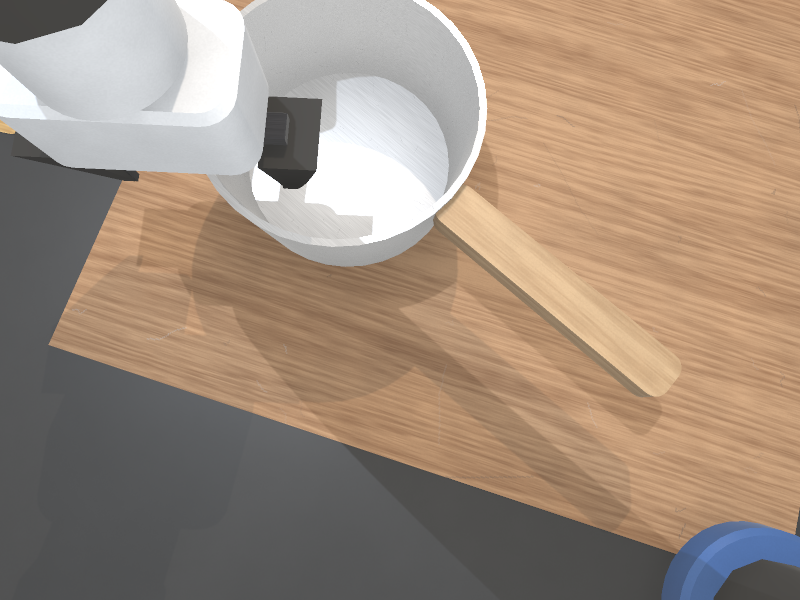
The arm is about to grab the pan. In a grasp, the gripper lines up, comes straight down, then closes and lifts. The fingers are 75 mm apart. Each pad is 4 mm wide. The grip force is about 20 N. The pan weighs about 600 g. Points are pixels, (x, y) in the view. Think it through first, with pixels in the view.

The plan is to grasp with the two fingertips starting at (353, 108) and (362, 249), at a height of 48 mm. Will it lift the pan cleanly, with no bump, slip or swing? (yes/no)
Way in: a finger hits the pan at (355, 238).
Answer: no
